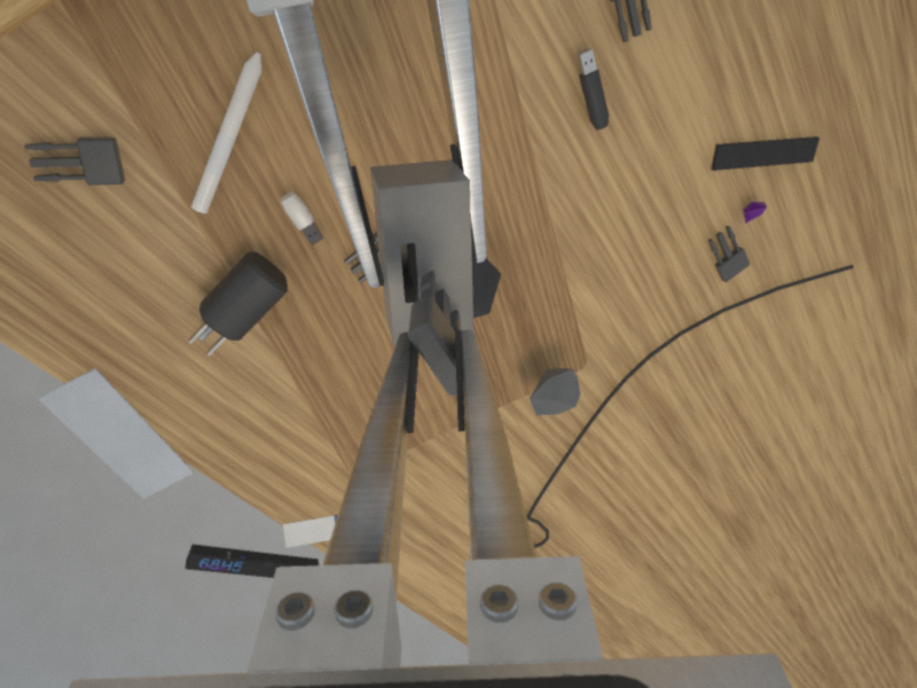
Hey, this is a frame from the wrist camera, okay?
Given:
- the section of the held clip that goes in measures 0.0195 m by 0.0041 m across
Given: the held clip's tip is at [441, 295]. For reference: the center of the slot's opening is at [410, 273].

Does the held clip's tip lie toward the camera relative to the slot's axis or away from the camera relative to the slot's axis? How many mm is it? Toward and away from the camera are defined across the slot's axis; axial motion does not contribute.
10.4 mm away
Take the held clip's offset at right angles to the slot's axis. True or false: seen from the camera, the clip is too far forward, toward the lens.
False
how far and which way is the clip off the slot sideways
6.5 mm right
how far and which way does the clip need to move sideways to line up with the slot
6.5 mm left
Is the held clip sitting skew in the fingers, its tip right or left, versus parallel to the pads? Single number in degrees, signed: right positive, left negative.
0.0
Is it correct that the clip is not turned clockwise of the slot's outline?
Yes
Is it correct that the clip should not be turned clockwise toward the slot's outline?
No
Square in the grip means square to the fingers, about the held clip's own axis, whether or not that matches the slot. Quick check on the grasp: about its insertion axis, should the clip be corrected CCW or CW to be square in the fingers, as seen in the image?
CW
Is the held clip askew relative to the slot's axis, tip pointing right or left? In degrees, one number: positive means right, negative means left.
10.6
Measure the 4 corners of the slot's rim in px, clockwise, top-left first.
[399, 244], [415, 242], [419, 301], [404, 303]
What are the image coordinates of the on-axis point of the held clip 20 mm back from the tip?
[440, 324]
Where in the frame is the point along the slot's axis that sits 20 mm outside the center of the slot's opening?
[420, 301]
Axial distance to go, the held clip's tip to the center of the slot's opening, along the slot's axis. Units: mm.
1.3 mm
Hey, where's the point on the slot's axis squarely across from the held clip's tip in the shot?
[410, 275]
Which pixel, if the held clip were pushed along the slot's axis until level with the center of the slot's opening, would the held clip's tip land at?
[440, 293]
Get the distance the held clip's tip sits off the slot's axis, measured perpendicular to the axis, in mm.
12.3
